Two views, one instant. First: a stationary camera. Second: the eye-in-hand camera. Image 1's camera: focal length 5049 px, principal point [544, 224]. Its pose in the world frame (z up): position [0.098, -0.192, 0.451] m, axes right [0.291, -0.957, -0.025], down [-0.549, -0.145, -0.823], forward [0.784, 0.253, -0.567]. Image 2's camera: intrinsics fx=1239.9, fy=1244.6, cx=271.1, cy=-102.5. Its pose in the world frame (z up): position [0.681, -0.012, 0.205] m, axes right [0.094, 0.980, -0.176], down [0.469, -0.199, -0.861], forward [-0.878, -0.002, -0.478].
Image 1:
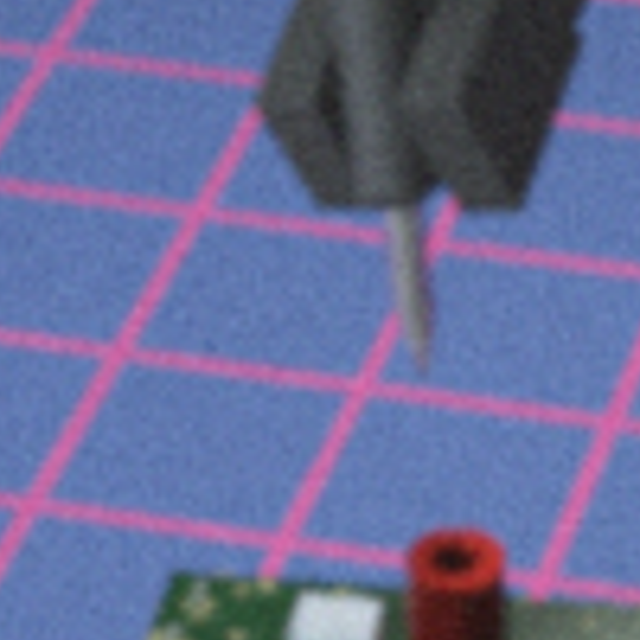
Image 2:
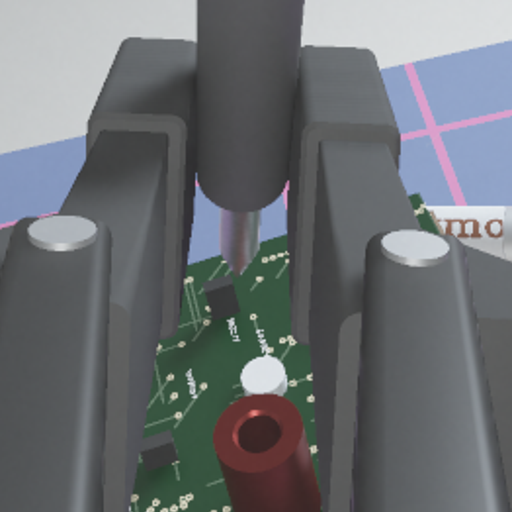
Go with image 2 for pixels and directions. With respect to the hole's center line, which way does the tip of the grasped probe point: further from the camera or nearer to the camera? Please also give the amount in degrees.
Further, 18 deg

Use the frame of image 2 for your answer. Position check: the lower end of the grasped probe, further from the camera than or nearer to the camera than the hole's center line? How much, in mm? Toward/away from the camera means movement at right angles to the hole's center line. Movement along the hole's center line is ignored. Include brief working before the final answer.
Image 2: tip at [237, 275], hole at [257, 431]
Image 1: tip at [423, 375], hole at [455, 557]
Let g be the gap along the axis, d the offset away from image 2's camera, and s the offset to the right in image 2
s ≈ 2.8 mm
In image 2 it looks 18.3 mm out along the axis: 0.63 g + 0.78 d - 0.01 s = 18.3
In image 1 it looks 22.2 mm out along the axis: 0.78 g - 0.61 d + 0.13 s = 22.2
Solving: g = 28.4 mm, d = 0.5 mm
So: Further, 0.5 mm

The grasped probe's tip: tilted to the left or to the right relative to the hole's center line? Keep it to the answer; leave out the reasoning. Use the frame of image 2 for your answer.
Left
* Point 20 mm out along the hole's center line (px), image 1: [449, 429]
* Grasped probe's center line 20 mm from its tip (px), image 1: [403, 217]
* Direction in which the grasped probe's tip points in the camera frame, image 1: [0.12, 0.96, 0.26]
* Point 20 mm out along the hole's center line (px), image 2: [230, 330]
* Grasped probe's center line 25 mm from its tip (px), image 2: [242, 166]
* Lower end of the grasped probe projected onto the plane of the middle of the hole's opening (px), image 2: [275, 421]
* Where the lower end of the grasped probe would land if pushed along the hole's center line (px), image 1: [432, 559]

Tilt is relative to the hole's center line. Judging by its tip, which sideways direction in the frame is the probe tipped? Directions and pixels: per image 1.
Right

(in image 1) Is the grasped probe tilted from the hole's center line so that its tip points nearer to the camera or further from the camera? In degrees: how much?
Nearer, 20 deg

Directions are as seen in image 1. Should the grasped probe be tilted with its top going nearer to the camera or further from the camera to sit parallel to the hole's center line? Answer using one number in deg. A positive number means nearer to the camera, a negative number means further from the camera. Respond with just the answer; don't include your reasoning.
20
